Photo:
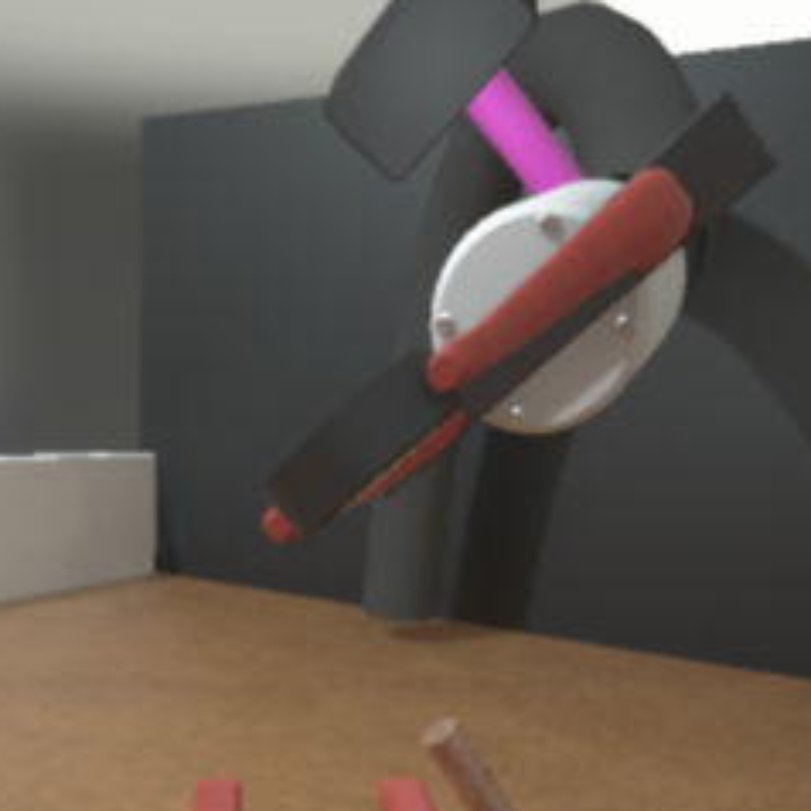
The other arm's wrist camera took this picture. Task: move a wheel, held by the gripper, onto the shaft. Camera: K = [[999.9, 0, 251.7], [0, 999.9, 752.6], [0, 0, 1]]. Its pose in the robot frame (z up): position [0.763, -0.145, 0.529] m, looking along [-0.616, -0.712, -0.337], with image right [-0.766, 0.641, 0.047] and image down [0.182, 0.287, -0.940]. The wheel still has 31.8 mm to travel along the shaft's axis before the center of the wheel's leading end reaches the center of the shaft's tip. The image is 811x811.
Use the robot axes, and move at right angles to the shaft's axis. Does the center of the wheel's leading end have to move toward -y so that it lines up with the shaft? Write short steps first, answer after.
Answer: Move to the right ≈ -14.9 mm, along [-0.60, 0.53, 0.60]
Move further from the camera ≈ -32.3 mm, along [-0.61, -0.78, 0.08]
y: -14.9 × 0.53 + -32.3 × -0.78 = 17.3 mm
Answer: no
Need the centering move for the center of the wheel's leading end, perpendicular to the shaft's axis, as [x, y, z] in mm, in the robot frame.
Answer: [28.8, 17.5, -11.6]
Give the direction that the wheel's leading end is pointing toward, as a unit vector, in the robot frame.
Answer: [-0.42, 0.56, -0.71]
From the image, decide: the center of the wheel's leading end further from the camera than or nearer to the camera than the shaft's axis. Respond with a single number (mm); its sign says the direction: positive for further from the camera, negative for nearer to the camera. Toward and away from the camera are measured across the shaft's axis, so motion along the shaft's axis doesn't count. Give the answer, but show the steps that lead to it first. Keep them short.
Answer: Leading end at (384, 474), shaft at (438, 731)
Gap along the axis ≈ 31.8 mm
Pushed straight on, it lands at (473, 619)
Its miss has a component of 75.5 px further from the camera
Scale that way ≈ 2.34 px/mm
Offset = 75.5 / 2.34 = 32.3 mm
Answer: 32.3
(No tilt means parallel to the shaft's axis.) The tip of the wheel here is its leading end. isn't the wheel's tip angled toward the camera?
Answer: yes
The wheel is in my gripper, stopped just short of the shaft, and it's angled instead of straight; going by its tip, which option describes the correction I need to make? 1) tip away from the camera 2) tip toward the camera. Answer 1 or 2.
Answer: 1
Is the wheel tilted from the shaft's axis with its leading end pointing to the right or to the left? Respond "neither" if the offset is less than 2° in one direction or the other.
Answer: right
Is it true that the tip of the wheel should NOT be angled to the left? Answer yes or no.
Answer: no
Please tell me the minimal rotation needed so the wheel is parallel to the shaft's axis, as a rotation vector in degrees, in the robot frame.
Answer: [-12, 2, 9]
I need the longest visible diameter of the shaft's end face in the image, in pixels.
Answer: 41 px
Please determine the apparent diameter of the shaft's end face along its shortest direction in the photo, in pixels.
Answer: 18 px
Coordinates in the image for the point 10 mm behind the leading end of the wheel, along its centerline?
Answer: (347, 429)
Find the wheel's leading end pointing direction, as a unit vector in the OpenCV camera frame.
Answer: [0.65, 0.75, 0.11]
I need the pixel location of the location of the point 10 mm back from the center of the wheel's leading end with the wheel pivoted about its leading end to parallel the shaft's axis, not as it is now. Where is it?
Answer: (353, 425)
